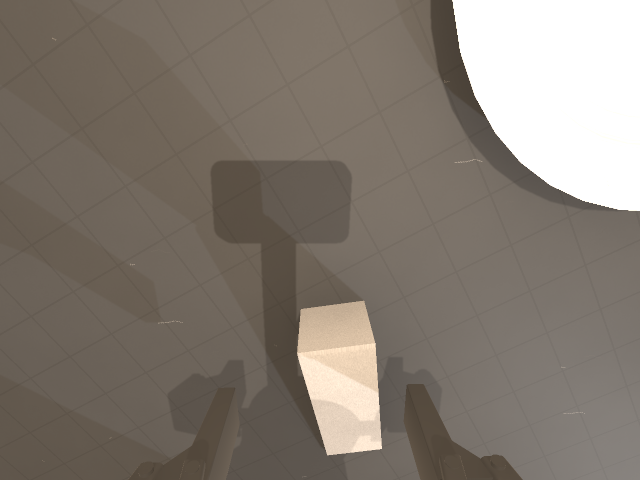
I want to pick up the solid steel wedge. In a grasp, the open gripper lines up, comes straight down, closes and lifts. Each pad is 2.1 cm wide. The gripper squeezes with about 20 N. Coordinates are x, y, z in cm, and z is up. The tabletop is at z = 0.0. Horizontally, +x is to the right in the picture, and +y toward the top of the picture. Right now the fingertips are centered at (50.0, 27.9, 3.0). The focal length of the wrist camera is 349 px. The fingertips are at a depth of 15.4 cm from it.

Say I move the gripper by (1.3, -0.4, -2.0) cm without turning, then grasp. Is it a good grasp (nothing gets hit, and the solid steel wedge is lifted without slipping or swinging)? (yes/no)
yes

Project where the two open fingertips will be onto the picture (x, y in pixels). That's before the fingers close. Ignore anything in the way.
(272, 383) and (420, 380)

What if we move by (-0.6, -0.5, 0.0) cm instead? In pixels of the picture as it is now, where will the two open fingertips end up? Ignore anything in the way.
(224, 415) and (389, 412)

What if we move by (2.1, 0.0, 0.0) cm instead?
(285, 406) and (452, 403)

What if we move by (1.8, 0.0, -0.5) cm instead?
(278, 398) and (440, 395)

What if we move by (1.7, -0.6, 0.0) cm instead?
(277, 418) and (442, 414)

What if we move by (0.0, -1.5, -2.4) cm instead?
(249, 394) and (391, 392)
